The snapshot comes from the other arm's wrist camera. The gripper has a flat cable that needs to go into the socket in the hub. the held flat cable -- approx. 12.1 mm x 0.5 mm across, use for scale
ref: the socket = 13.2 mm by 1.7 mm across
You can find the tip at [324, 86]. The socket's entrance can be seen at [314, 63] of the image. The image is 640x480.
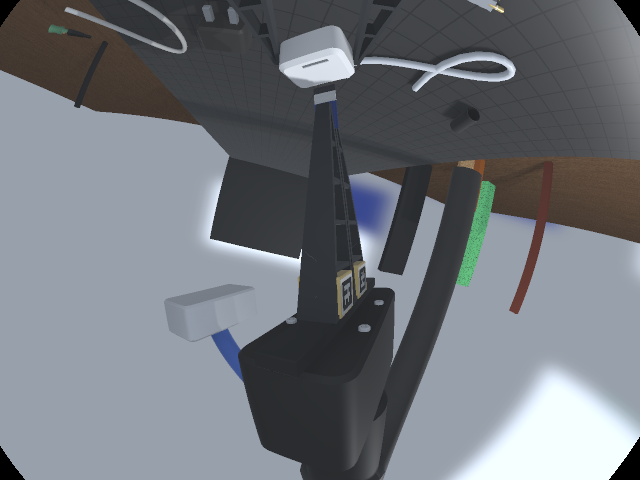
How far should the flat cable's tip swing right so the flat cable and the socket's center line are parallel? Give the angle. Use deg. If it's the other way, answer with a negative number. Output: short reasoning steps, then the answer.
Tip at [324, 86]
10 mm back along its center line: [325, 102]
If it were straight, that would be at [324, 101]
The difference has a component of 0.6 px right
At about 1.94 px/mm, that's 0.6 / 1.94 = 0.3 mm
Its tail end leans asin(0.3 / 10) = 2° that way, so its tip points left
So: 2
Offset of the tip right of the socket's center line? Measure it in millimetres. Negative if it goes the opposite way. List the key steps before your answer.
Tip at [324, 86], socket at [314, 63]
Gap along the axis ≈ 2.2 mm
Pushed straight in, it lands at [323, 83]
Its miss has a component of 8.5 px right
Scale that way ≈ 2.01 px/mm
Offset = 8.5 / 2.01 = 4.2 mm
So: 4.2
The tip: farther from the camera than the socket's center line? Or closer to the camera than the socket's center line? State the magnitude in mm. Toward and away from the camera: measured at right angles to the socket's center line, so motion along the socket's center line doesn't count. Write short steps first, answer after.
Tip at [324, 86], socket at [314, 63]
Gap along the axis ≈ 2.2 mm
Pushed straight in, it lands at [323, 83]
Its miss has a component of 19.6 px farther from the camera
Scale that way ≈ 1.11 px/mm
Offset = 19.6 / 1.11 = 17.7 mm
So: farther, 17.7 mm
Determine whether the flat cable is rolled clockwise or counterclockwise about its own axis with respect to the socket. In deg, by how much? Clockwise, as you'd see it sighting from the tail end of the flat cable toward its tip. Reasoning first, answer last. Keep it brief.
Across its tip, its midline runs from [313, 89] to [334, 84]
Matched to the socket, that would run from [313, 89] to [334, 83]
So it's rolled about 1° clockwise
So: clockwise, 1°
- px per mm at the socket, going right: 2.1
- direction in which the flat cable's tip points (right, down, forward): [-0.06, -0.99, -0.11]
